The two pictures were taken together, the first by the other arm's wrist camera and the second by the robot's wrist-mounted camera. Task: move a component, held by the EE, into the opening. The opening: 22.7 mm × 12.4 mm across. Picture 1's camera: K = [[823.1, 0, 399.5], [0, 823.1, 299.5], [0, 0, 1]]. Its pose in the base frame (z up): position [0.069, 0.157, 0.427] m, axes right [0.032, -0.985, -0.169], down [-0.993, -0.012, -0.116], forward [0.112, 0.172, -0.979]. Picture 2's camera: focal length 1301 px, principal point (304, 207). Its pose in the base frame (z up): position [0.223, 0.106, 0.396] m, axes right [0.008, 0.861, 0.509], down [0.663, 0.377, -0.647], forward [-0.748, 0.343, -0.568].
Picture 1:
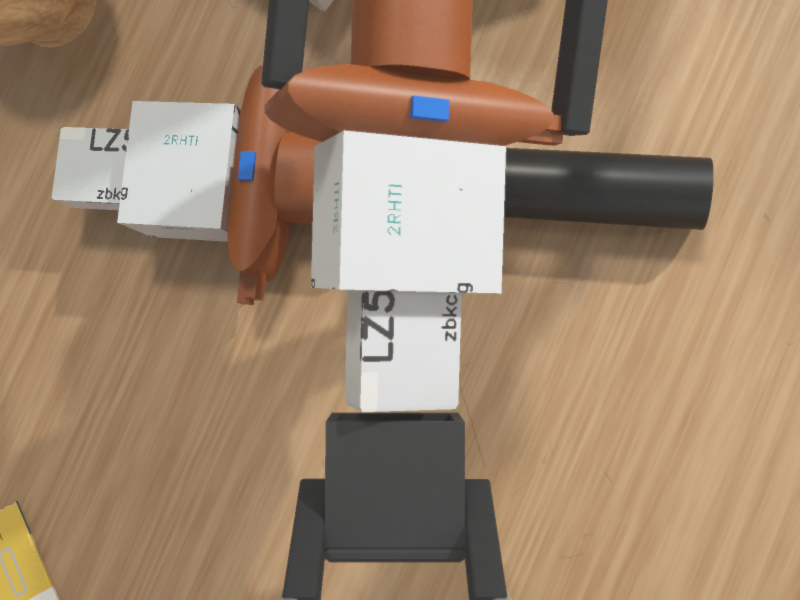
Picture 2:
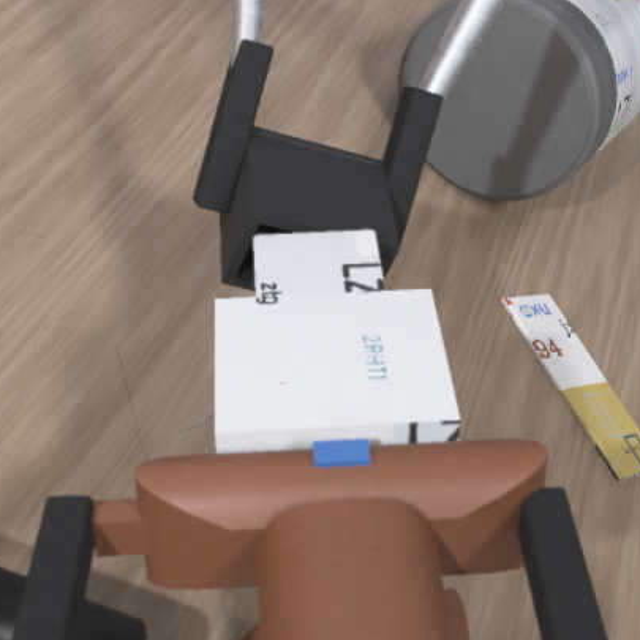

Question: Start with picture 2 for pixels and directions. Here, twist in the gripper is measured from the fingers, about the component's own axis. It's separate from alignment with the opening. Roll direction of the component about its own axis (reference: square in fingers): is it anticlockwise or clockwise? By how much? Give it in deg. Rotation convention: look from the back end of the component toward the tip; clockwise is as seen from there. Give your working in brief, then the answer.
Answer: Across its tip, its midline runs from (257, 257) to (370, 252)
Square in the fingers, that would run from (257, 257) to (370, 252)
So it's rolled about 0°
Answer: 0°
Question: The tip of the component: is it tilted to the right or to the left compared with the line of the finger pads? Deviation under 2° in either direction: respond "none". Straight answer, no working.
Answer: left
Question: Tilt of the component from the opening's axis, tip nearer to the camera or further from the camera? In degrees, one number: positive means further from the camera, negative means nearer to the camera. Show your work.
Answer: If it were straight, the component would be seen about 40° from end-on
It's seen about 37° from end-on
Its back end leans 40 - 37 = 3° nearer to the camera, so its tip points further from the camera
Answer: 3
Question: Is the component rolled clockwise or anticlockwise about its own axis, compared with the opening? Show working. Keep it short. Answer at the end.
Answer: Across its tip, its midline runs from (257, 257) to (370, 252)
Matched to the opening, that would run from (260, 240) to (366, 268)
So it's rolled about 21° anticlockwise
Answer: anticlockwise
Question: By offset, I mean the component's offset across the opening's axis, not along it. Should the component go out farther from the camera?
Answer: Yes
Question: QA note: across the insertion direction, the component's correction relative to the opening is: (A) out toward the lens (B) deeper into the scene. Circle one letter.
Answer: B
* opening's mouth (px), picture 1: (395, 416)
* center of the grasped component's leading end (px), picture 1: (401, 406)
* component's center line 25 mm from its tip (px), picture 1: (404, 278)
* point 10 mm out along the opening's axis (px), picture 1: (395, 366)
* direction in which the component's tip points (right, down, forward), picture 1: [-0.03, 1.00, 0.02]
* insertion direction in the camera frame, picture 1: [0.00, 1.00, -0.03]
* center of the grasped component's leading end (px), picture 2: (314, 254)
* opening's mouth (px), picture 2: (310, 266)
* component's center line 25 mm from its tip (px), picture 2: (324, 353)
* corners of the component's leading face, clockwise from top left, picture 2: (256, 235), (371, 229), (370, 274), (258, 279)
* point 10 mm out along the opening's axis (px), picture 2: (314, 305)
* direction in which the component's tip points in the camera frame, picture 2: [-0.06, -0.56, 0.82]
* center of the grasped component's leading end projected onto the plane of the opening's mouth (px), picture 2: (313, 245)
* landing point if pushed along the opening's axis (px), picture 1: (401, 419)
